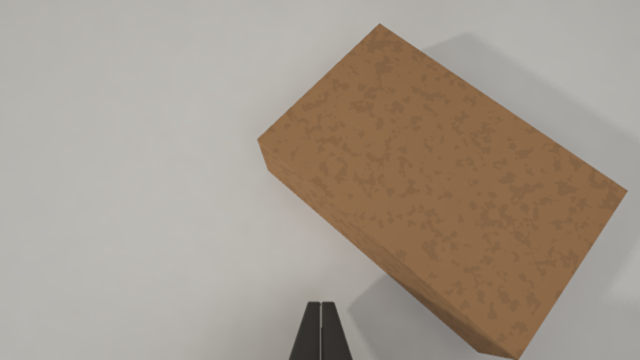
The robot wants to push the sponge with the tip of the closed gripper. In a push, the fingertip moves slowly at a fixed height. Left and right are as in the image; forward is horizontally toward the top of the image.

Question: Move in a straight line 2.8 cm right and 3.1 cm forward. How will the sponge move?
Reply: It slides along with almost no turn.
